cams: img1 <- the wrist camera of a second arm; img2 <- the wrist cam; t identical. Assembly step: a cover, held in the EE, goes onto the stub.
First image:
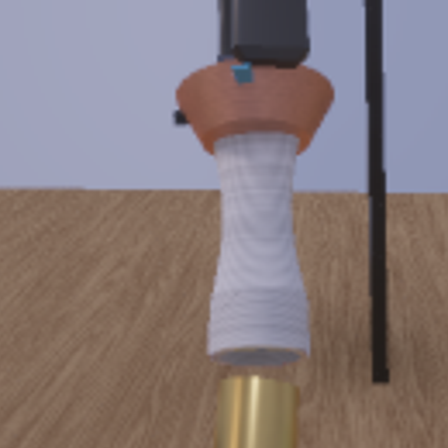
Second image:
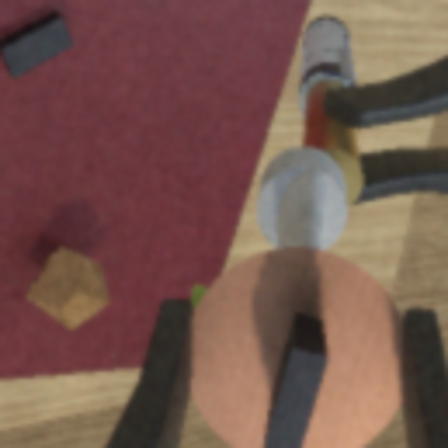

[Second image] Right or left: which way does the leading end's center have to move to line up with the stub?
right
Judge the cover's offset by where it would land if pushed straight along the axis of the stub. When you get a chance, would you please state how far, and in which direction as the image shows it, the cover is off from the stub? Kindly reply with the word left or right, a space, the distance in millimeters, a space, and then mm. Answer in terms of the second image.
left 6.0 mm
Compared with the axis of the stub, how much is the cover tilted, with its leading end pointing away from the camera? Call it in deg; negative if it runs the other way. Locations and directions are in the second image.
-5.1
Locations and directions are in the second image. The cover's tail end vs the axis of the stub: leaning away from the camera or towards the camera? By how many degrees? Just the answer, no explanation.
away, 5.1°
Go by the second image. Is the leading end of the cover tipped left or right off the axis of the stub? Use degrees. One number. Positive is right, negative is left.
-0.3
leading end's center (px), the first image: (259, 357)
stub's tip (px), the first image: (258, 386)
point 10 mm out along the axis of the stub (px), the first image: (263, 322)
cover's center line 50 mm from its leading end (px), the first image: (255, 98)
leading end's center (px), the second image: (302, 188)
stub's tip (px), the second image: (331, 180)
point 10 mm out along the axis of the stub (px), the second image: (332, 200)
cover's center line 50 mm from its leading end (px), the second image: (296, 357)
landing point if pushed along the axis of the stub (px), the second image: (303, 177)
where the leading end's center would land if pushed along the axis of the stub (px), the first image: (257, 393)
